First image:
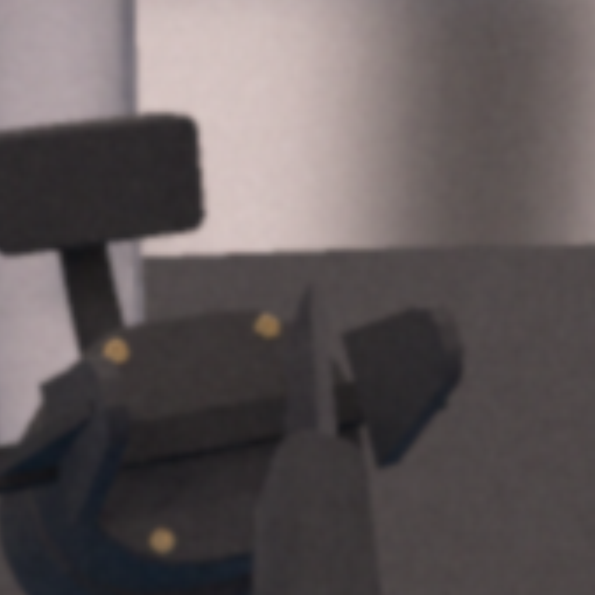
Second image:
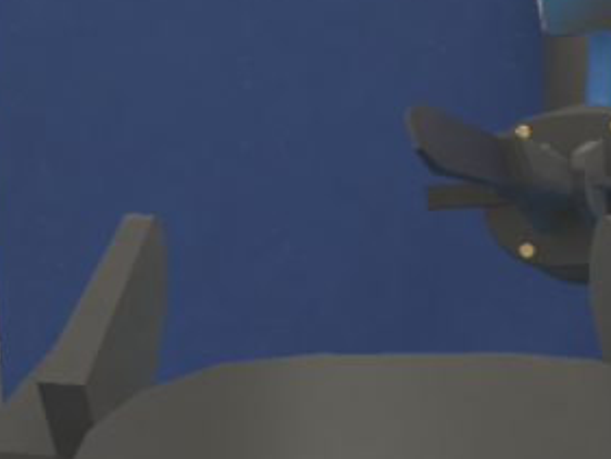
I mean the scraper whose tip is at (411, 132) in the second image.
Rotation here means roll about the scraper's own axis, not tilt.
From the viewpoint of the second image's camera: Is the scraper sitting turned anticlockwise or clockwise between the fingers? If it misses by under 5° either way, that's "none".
anticlockwise

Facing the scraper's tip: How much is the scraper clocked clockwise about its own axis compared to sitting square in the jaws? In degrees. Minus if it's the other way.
-18
